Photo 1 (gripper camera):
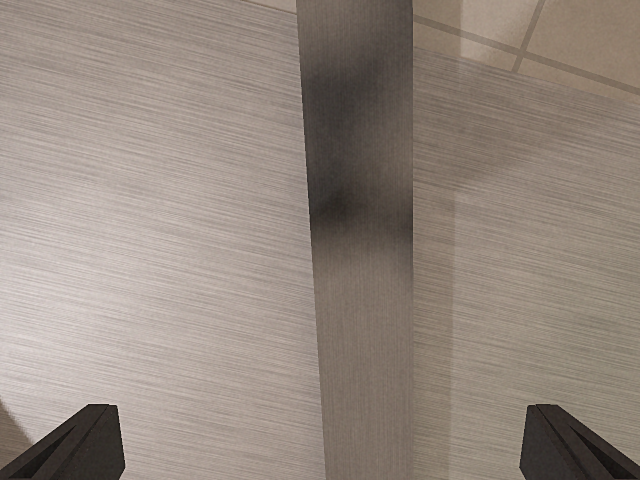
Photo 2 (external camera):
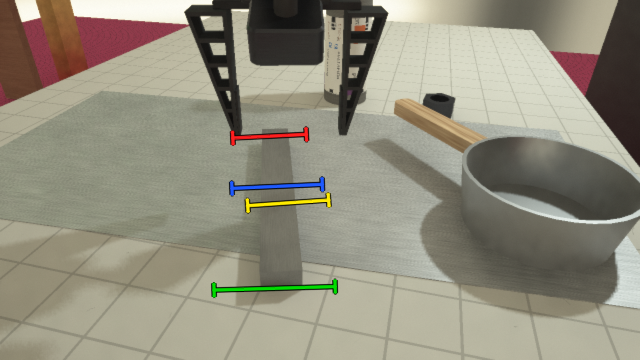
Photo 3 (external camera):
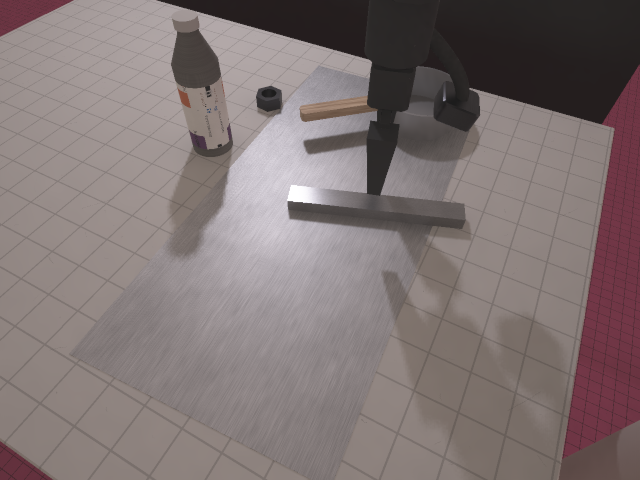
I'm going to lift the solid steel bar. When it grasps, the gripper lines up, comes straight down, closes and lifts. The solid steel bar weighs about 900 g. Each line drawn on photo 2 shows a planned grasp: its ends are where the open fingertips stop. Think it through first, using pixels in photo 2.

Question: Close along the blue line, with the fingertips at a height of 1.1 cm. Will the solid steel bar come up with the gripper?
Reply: Open fingertips: [231, 188] and [322, 184]
Way in: clear.
The fingers overlap it by 0.7 cm from their tips.
Width at the pads: 2.8 cm
Once gripped, the pads press on it head-on.
Weight: about 900 g
Center of mass: [277, 190], 0.4 cm horizontally from the middle of where it's gripped
The pads can hold that.
Answer: Yes.
